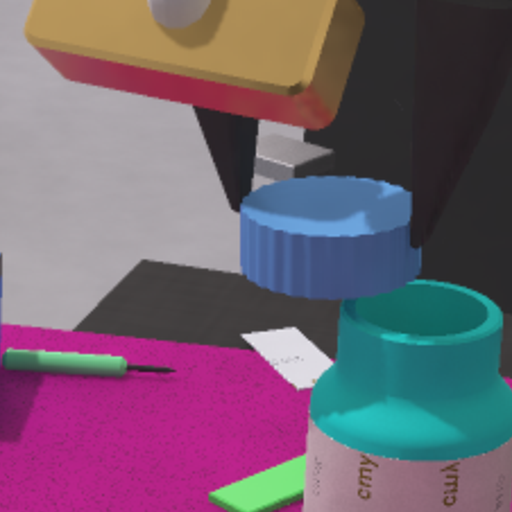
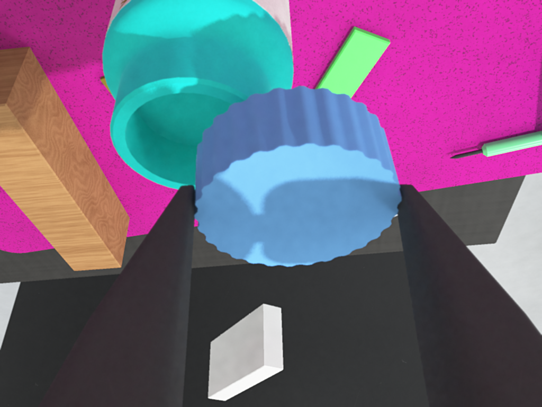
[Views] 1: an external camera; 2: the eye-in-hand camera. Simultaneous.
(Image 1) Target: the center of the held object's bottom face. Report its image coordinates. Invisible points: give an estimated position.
(330, 265)
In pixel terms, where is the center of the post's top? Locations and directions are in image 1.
(421, 309)
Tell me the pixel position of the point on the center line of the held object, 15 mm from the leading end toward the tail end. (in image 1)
(331, 213)
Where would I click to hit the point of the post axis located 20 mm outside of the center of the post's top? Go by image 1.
(427, 239)
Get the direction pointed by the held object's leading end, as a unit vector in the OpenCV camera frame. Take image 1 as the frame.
[-0.03, 0.97, 0.25]
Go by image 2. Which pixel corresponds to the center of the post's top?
(193, 143)
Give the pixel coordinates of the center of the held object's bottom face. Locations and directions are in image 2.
(291, 160)
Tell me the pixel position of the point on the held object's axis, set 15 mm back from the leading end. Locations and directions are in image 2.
(297, 207)
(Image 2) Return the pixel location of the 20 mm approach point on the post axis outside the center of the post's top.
(187, 203)
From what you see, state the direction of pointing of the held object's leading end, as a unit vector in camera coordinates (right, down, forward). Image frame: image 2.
[-0.07, -0.80, 0.60]
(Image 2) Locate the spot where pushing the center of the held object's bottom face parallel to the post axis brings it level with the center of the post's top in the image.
(290, 137)
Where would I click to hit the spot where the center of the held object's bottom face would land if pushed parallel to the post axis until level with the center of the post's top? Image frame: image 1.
(329, 293)
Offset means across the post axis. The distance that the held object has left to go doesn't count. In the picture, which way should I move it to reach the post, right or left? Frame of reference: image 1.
right
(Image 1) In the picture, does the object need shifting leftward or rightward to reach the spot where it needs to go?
It needs shifting rightward.
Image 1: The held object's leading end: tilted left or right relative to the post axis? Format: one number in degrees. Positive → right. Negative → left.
+3
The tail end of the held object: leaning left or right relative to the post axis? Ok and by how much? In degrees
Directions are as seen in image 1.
Left, 3°
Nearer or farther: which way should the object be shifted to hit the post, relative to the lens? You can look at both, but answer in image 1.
Nearer
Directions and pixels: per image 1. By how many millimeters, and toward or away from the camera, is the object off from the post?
6.8 mm away from the camera.
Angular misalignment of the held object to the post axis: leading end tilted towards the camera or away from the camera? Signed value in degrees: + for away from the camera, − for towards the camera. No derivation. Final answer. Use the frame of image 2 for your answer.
+1
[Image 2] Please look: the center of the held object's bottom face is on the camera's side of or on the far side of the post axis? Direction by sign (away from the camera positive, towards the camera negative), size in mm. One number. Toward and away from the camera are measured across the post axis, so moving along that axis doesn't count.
-3.4
